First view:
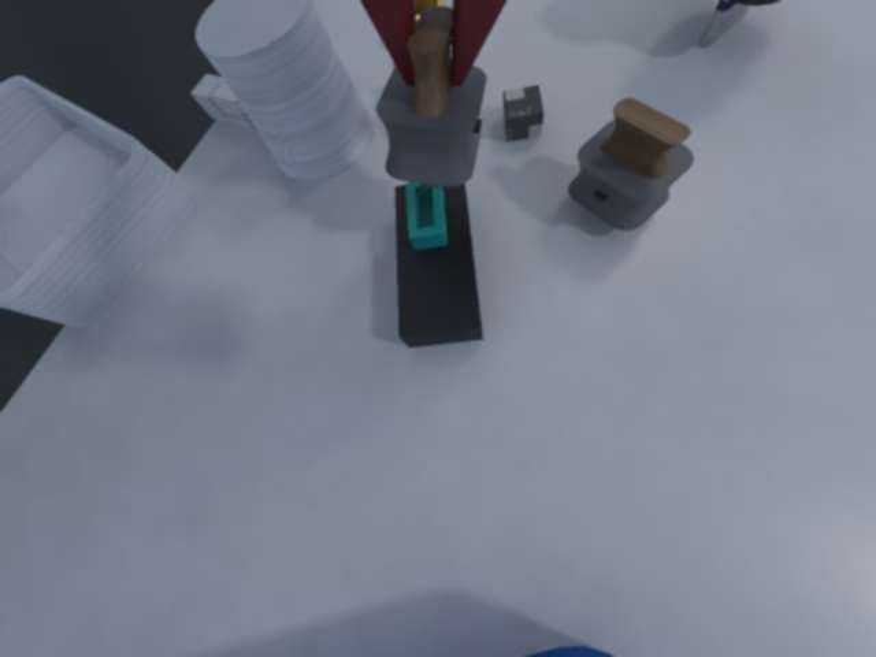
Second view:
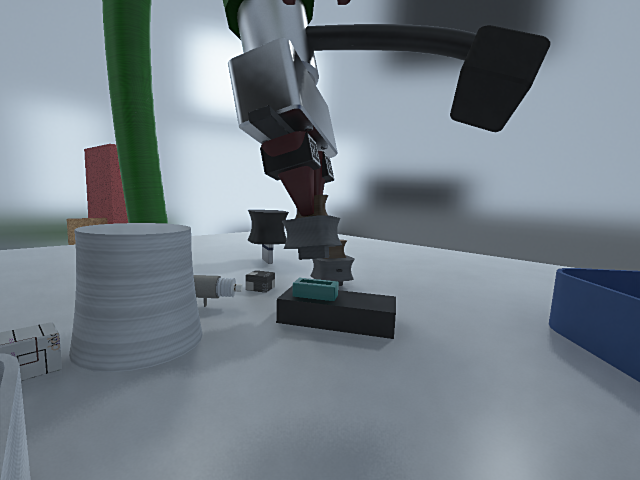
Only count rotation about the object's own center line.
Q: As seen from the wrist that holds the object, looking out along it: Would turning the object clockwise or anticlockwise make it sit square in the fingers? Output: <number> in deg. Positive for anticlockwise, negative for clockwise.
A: +10
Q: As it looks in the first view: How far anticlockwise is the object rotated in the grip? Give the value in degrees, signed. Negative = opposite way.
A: -10
